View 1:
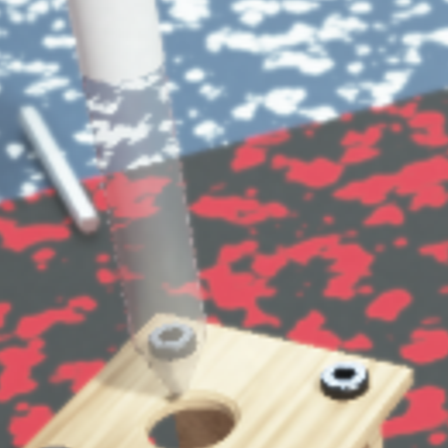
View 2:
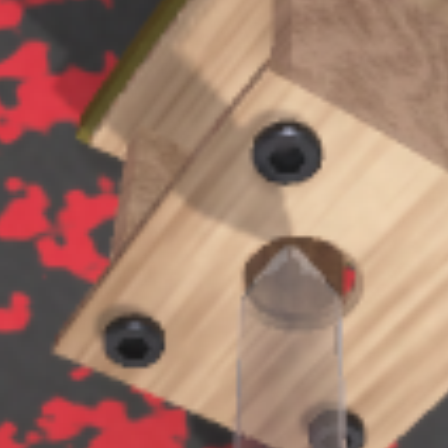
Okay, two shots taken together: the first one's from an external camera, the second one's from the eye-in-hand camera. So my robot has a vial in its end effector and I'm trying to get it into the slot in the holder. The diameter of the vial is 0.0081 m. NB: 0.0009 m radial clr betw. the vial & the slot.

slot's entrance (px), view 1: (189, 420)
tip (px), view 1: (179, 390)
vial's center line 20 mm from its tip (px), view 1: (151, 235)
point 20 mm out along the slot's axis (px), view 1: (162, 264)
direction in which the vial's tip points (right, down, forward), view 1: [0.05, 0.79, 0.61]
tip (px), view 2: (290, 255)
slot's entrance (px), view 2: (298, 284)
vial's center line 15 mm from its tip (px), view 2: (290, 371)
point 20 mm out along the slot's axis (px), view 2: (299, 443)
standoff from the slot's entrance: 1.1 mm
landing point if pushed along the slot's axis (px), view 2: (290, 248)
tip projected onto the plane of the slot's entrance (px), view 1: (180, 399)
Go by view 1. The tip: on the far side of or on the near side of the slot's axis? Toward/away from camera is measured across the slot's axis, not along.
far side
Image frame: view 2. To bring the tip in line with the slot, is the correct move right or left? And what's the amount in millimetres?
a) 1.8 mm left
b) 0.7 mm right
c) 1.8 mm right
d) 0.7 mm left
b
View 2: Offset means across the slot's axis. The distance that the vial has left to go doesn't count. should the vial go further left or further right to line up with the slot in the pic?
further right
